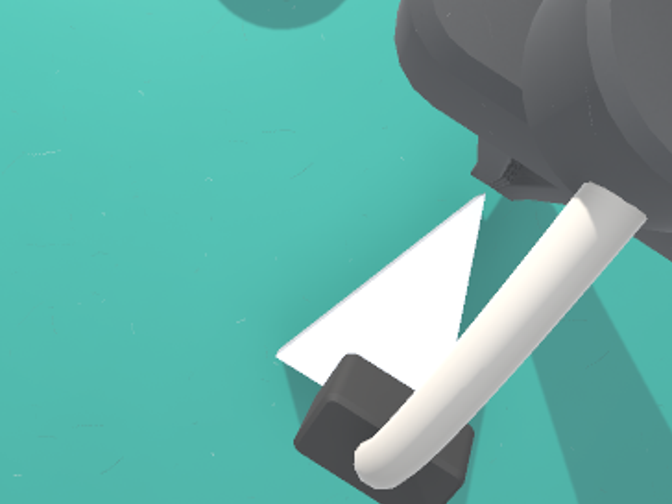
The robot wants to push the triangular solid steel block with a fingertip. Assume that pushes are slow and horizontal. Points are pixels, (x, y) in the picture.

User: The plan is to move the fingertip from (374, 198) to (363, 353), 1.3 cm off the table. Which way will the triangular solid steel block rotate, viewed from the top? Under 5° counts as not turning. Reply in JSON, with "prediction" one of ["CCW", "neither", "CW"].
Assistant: {"prediction": "CCW"}
